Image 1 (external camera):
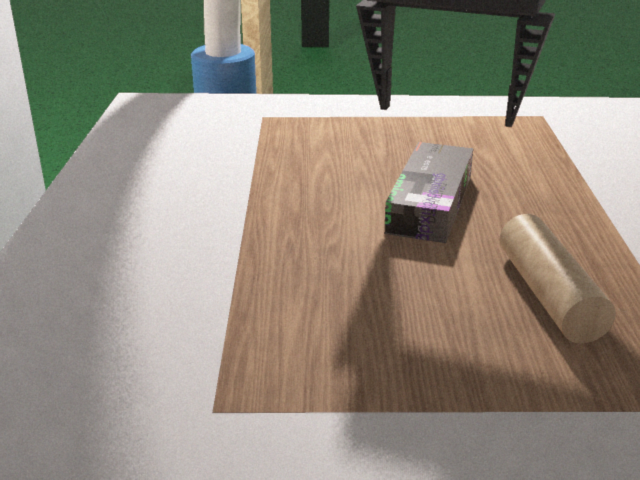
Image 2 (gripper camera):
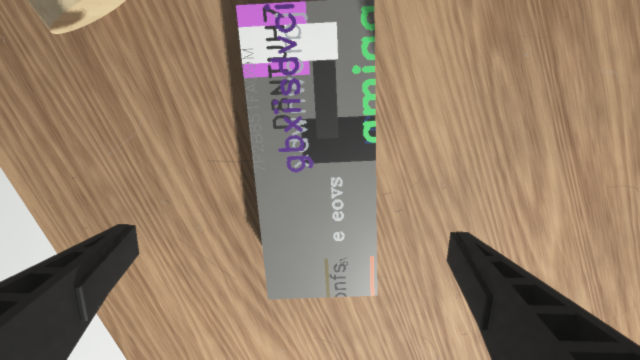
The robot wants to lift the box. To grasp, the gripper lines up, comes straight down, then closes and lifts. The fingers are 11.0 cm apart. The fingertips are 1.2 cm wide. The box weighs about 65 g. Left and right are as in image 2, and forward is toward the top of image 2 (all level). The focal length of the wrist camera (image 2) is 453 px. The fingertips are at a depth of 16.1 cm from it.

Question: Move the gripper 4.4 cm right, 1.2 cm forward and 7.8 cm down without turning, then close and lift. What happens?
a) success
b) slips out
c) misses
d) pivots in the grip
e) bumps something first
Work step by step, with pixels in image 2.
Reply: Open fingertips: [280, 145] and [498, 150]
Their height above the table: 0.9 cm
Way in: a finger hits the box at [272, 170].
Answer: e
